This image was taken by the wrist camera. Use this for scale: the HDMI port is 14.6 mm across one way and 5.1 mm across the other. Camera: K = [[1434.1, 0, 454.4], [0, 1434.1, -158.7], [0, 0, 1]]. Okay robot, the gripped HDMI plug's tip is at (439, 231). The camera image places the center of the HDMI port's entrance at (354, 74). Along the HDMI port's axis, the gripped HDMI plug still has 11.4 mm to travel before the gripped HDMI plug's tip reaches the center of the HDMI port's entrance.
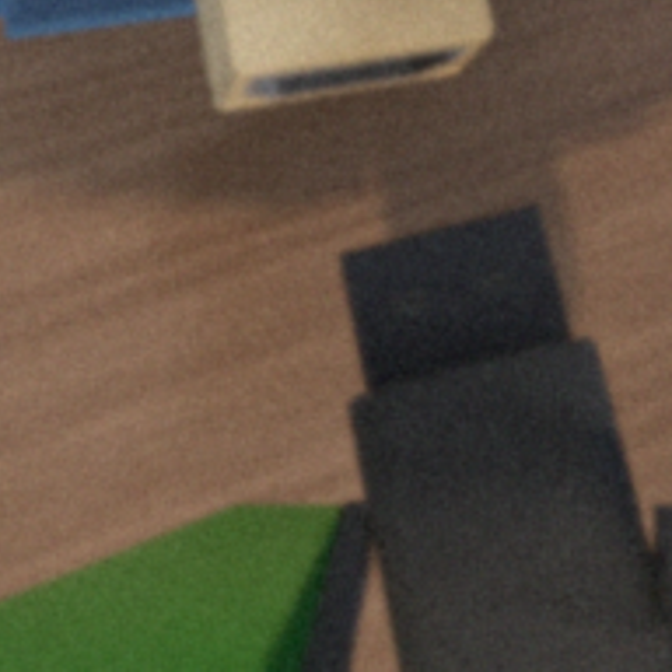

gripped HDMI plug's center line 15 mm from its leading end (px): (492, 461)
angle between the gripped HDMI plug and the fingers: 71 degrees
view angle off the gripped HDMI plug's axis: 83 degrees
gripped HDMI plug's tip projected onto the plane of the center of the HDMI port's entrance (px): (403, 74)
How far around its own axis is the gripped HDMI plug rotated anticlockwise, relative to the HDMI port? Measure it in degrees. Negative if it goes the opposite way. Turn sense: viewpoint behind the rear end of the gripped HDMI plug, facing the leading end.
19
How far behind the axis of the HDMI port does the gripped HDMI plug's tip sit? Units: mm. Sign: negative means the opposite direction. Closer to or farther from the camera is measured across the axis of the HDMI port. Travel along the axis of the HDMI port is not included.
3.1
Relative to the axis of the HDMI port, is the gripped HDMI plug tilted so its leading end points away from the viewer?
no
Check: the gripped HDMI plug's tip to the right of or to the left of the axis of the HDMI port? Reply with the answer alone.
right
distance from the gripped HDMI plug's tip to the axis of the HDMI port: 4.6 mm
